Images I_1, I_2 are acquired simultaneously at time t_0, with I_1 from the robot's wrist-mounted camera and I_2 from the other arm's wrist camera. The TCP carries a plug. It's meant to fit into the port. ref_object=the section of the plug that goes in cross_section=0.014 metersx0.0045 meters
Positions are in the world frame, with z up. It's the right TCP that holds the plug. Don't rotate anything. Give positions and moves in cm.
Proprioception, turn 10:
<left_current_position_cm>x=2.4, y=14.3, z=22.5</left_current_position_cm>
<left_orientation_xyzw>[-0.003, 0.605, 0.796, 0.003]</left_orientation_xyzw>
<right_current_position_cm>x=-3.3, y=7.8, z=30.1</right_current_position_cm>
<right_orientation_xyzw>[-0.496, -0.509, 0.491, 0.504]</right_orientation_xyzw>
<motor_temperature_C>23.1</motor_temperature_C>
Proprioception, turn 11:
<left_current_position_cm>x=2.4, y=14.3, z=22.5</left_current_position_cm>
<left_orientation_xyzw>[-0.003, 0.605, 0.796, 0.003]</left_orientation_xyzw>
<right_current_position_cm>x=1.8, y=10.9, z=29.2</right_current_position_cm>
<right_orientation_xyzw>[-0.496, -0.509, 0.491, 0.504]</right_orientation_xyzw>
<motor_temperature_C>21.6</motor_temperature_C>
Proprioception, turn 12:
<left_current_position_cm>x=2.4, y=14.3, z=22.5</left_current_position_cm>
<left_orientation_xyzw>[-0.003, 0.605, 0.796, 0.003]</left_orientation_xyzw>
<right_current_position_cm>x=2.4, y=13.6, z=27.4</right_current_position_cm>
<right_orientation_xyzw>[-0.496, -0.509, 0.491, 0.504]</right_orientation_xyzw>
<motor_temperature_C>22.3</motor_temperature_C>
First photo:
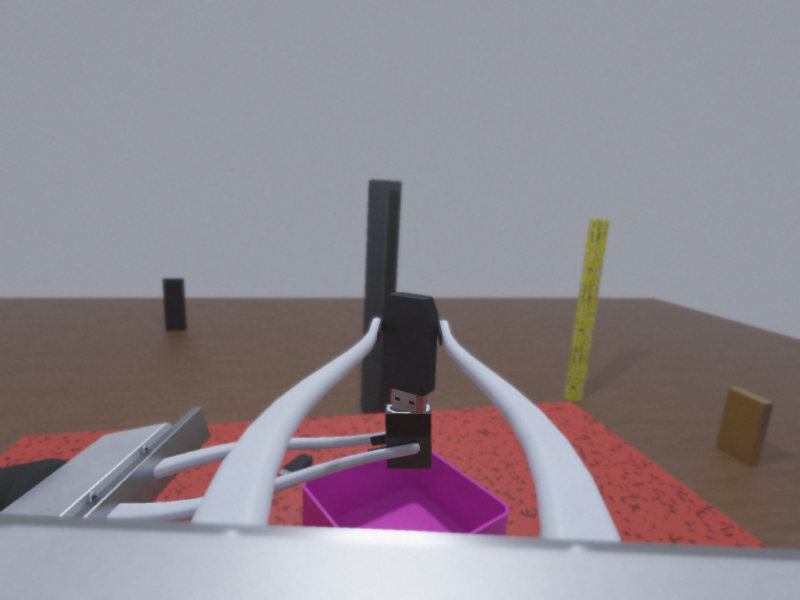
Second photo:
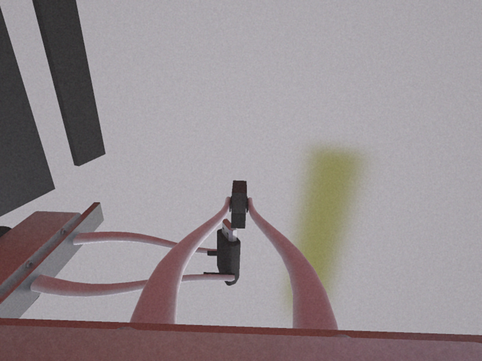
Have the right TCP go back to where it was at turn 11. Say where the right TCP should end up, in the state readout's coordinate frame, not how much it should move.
x=1.8, y=10.9, z=29.2
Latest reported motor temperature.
22.3 C
